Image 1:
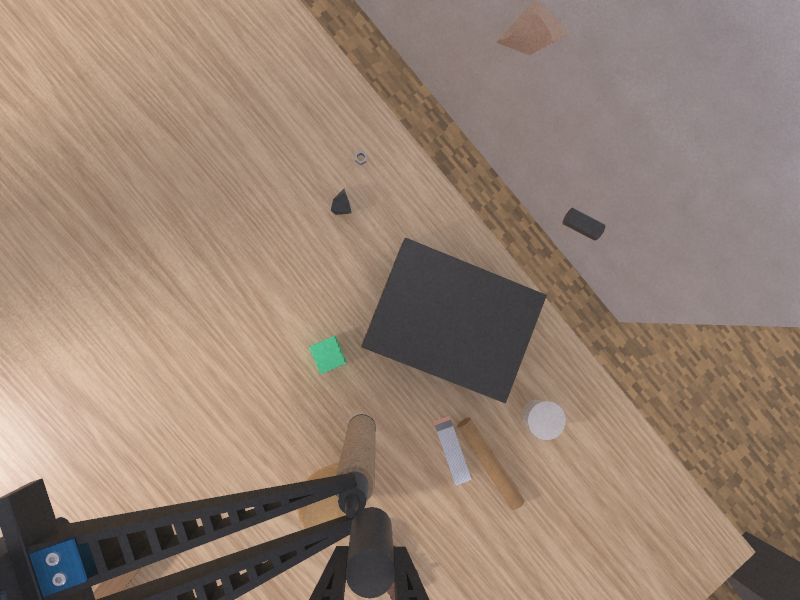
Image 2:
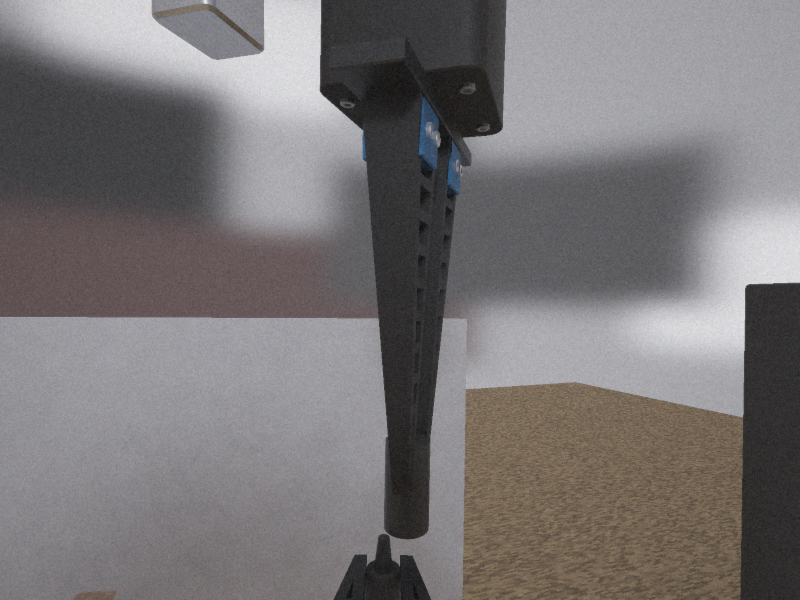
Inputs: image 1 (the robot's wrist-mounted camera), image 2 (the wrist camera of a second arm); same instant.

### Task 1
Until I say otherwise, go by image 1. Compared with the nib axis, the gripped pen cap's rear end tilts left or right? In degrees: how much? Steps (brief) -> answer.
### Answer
Leading end at (371, 527)
30 mm back along its center line: (370, 570)
If it were straight, that would be at (370, 570)
The difference has a component of 0.0 px left
At about 3.02 px/mm, that's 0.0 / 3.02 = 0.0 mm
Its rear end leans asin(0.0 / 30) = 0° that way
So: 0°
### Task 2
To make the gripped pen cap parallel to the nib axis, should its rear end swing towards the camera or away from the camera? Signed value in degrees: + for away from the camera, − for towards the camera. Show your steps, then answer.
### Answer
If it were straight, the gripped pen cap would be seen about 25° from end-on
It's seen about 25° from end-on
Its rear end leans 25 - 25 = 0°
So: 0
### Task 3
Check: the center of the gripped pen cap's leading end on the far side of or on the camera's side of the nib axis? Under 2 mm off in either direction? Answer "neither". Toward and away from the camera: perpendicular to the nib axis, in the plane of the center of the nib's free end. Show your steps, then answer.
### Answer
Image 1: leading end at (371, 527), nib at (350, 512)
Image 2: leading end at (406, 527), nib at (383, 536)
Let g be the gap along the axis, d the offset away from image 1's camera, and s the offset to the right in image 1
s ≈ 8.6 mm
In image 1 it looks 4.2 mm out along the axis: 0.41 g + 0.91 d - 0.05 s = 4.2
In image 2 it looks 3.1 mm out along the axis: 0.88 g - 0.18 d + 0.44 s = 3.1
Solving: g = 0.2 mm, d = 5.0 mm
So: Far side
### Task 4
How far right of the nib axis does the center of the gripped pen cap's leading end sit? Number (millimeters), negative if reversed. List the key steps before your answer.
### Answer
Leading end at (371, 527), nib at (350, 512)
Gap along the axis ≈ 0.2 mm
Pushed straight on, it lands at (371, 527)
Its miss has a component of 21.9 px right
Scale that way ≈ 2.53 px/mm
Offset = 21.9 / 2.53 = 8.7 mm
So: 8.7
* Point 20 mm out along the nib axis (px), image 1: (347, 538)
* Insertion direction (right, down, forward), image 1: [-0.04, 0.00, 1.00]
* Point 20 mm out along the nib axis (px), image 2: (385, 479)
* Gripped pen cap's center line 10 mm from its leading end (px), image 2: (406, 500)
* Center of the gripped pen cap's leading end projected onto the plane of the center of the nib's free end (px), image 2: (406, 528)
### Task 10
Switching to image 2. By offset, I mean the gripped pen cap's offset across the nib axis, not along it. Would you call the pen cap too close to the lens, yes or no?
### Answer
No
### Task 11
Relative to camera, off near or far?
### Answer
Far
